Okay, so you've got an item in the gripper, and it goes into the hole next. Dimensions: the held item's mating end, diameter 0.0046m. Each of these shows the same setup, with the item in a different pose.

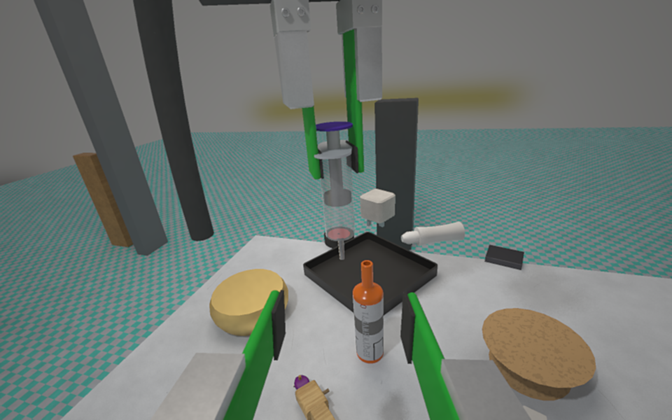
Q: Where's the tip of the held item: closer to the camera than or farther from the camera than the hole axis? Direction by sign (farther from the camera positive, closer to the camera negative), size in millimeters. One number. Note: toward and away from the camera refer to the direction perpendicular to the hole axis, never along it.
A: 5.8
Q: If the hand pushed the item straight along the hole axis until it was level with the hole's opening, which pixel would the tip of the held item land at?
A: (342, 260)

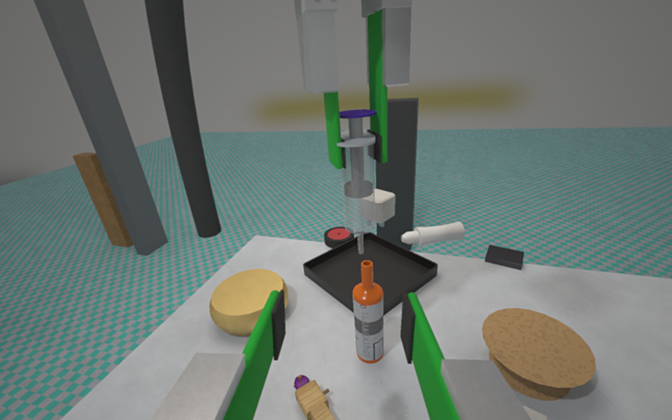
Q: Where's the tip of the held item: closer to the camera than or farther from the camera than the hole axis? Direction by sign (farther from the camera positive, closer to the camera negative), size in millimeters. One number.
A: 1.2
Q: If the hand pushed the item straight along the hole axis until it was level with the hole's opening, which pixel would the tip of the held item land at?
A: (361, 262)

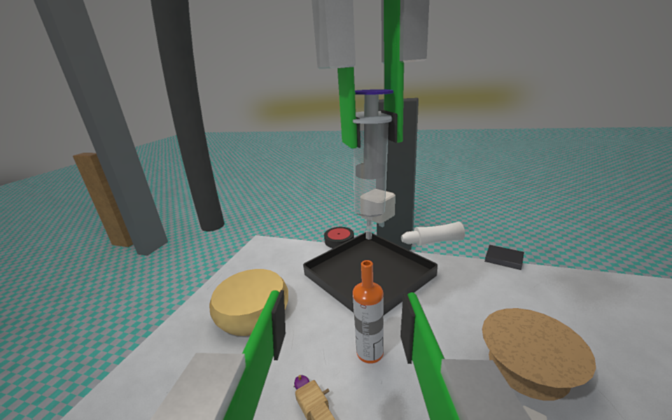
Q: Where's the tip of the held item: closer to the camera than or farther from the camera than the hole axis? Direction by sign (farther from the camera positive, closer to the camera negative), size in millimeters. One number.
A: 2.8
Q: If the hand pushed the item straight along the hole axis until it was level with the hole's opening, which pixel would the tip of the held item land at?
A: (369, 261)

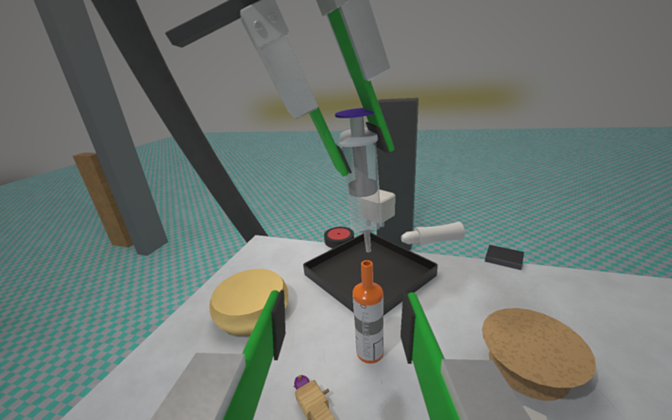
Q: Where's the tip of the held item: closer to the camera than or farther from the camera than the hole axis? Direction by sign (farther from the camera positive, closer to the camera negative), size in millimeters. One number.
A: 2.2
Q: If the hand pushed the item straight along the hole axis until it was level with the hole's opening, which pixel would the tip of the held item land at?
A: (368, 261)

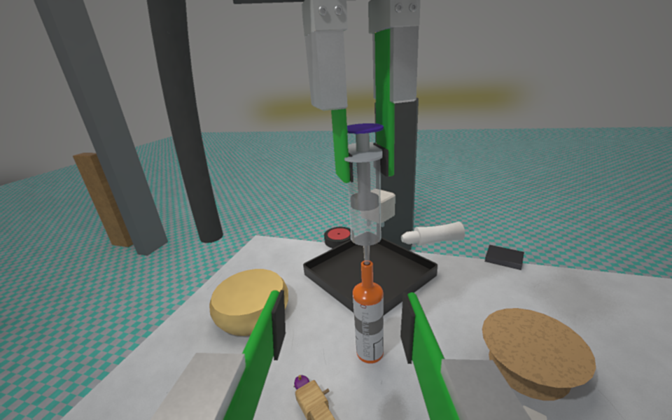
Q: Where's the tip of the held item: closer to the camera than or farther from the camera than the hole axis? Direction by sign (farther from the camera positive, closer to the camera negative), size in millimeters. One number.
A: 0.0
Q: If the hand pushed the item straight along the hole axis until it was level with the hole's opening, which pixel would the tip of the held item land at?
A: (366, 263)

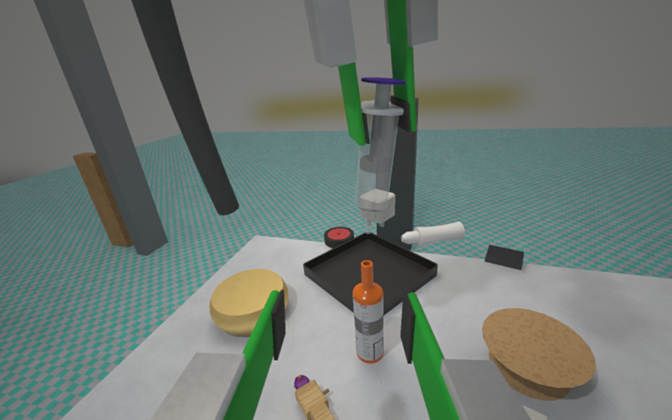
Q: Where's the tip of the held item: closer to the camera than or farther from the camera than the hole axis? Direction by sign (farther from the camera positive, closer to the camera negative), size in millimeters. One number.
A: -0.9
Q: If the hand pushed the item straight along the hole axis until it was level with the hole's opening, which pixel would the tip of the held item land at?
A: (368, 264)

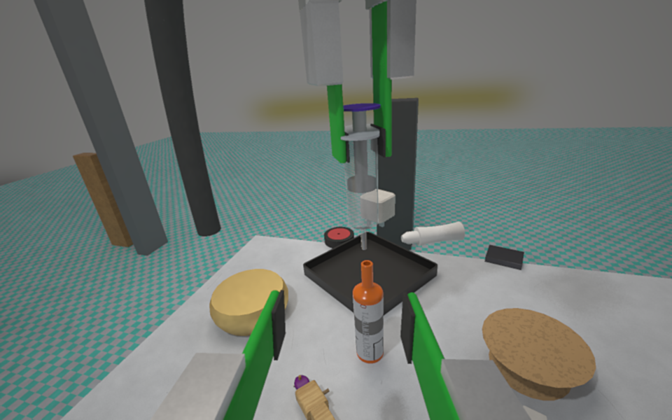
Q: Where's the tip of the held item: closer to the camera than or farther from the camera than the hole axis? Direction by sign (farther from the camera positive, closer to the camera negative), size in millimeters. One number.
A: 1.0
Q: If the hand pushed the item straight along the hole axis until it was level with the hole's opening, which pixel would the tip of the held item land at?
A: (364, 262)

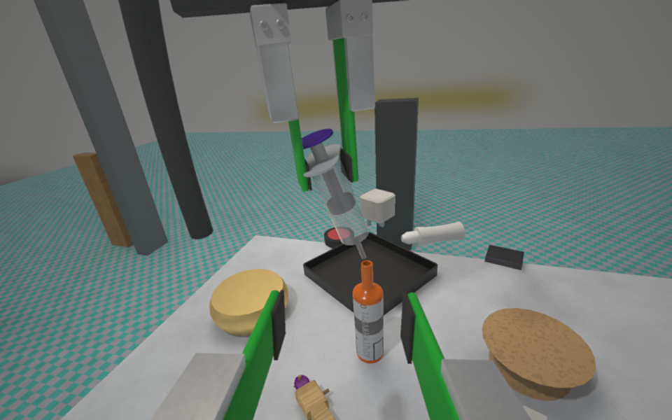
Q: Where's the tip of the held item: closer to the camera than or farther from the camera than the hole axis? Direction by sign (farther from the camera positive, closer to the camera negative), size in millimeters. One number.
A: 7.2
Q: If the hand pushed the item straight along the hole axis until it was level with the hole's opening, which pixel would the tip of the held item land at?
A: (364, 258)
